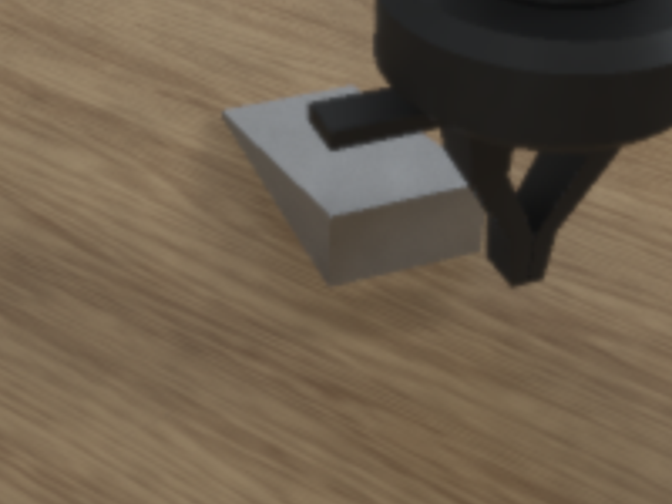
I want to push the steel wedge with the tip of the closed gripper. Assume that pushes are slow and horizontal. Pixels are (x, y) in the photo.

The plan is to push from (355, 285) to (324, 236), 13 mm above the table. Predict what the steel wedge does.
It slides, and turns clockwise by about 5° (seen from above).
